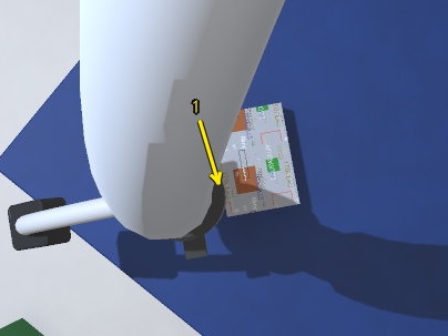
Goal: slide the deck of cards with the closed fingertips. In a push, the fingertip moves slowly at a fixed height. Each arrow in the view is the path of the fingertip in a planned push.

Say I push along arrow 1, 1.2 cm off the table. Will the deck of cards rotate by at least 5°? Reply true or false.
false
